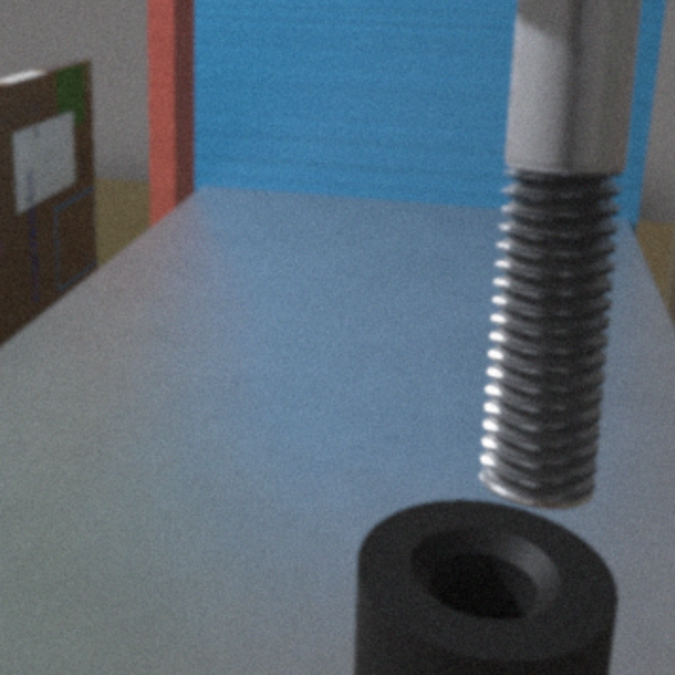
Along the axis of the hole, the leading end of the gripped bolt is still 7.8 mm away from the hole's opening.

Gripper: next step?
Swing the gripped bolt's tail end 8 degrees toward the viewer, pivoting on its tip. Shift the gripped bolt 2 mm to the left and 3 mm away from the viewer. Then slide it straight in.
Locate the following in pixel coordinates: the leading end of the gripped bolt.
[536, 486]
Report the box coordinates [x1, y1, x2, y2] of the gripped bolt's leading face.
[480, 465, 593, 511]
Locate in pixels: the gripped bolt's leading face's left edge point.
[480, 478]
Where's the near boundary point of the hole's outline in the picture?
[480, 604]
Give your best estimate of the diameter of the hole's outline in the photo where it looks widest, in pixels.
112 px
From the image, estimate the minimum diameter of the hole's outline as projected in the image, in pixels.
66 px
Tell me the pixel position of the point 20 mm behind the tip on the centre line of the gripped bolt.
[569, 106]
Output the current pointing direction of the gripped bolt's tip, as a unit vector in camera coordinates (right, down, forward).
[-0.04, 0.99, 0.14]
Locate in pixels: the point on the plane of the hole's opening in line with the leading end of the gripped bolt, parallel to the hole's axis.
[525, 611]
